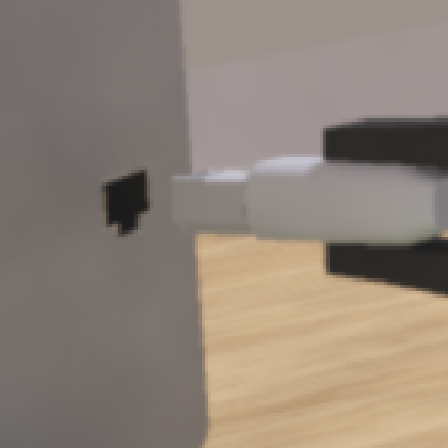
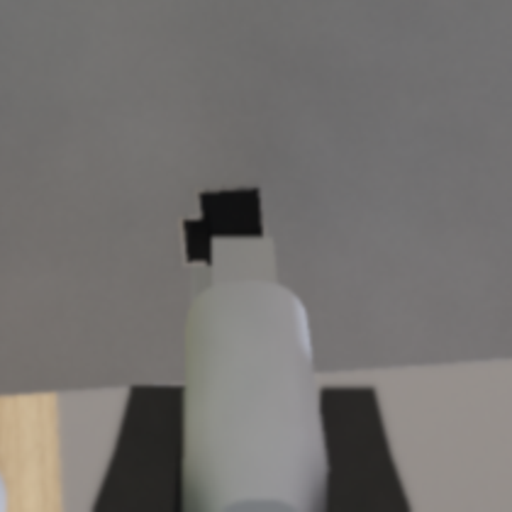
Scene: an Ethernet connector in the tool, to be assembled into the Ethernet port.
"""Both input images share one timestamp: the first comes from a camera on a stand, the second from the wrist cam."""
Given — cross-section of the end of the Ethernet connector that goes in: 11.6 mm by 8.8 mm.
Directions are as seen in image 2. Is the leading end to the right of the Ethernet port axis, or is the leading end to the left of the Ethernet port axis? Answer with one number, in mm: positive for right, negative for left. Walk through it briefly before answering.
Leading end at (242, 285), Ethernet port at (233, 237)
Gap along the axis ≈ 12.3 mm
Pushed straight in, it lands at (243, 236)
Its miss has a component of 9.6 px right
Scale that way ≈ 8.55 px/mm
Offset = 9.6 / 8.55 = 1.1 mm
Answer: +1.1
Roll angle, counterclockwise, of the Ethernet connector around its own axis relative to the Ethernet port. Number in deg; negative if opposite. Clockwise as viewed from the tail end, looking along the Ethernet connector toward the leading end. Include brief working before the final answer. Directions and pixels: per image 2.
Across its leading end, its midline runs from (201, 286) to (282, 285)
Matched to the Ethernet port, that would run from (201, 289) to (282, 282)
So it's rolled about 5° clockwise
Answer: -5
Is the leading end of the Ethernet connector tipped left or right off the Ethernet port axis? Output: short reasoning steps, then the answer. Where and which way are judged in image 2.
Leading end at (242, 285)
30 mm back along its center line: (251, 440)
If it were straight, that would be at (238, 440)
The difference has a component of 12.6 px right
At about 11.16 px/mm, that's 12.6 / 11.16 = 1.1 mm
Its tail end leans asin(1.1 / 30) = 2° that way, so its leading end points left
Answer: left
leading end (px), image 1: (191, 195)
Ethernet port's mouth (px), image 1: (126, 197)
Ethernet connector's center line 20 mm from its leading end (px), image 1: (300, 198)
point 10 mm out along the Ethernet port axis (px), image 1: (179, 201)
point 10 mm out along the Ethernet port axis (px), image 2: (232, 277)
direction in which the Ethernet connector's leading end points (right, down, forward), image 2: [-0.03, -0.23, 0.97]
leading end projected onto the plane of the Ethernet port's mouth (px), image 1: (125, 190)
